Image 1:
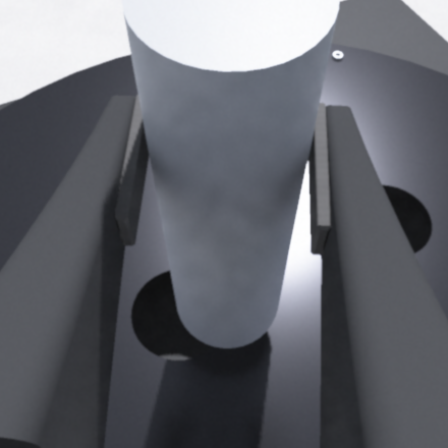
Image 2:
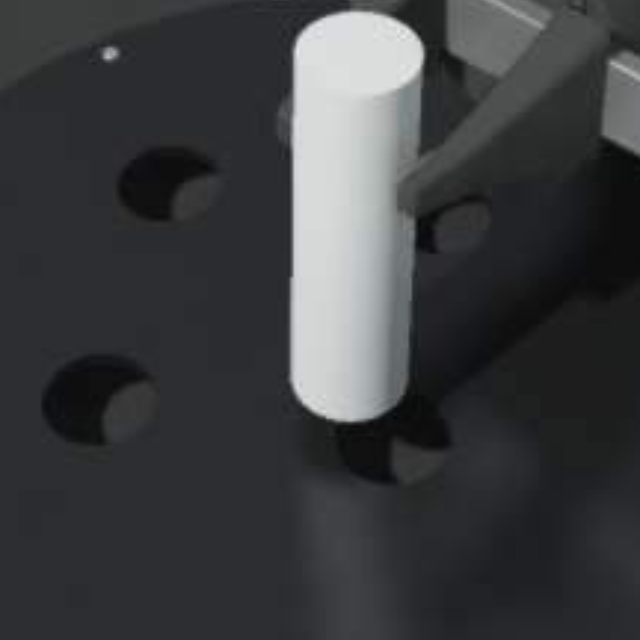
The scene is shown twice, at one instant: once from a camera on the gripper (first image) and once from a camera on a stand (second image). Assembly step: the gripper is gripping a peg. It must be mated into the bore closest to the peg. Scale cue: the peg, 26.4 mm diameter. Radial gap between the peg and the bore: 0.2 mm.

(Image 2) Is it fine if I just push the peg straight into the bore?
Not yet. Swing the peg's tail end 3 degrees left and 3 degrees closer to the camera, pivoting on its lower end. Move the peg 9.3 mm right and 8.8 mm closer to the camera. Then guide it straight in.
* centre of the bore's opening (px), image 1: [180, 312]
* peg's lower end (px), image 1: [227, 297]
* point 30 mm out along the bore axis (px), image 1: [174, 256]
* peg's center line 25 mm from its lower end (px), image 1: [228, 254]
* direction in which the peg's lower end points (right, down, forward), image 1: [-0.01, 0.56, 0.83]
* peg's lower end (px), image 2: [349, 376]
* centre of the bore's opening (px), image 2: [393, 436]
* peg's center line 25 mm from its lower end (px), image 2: [351, 299]
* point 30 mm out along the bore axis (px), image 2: [389, 351]
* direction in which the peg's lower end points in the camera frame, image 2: [-0.01, 0.83, 0.56]
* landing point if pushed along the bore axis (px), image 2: [351, 407]
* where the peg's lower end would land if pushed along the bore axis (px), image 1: [227, 316]
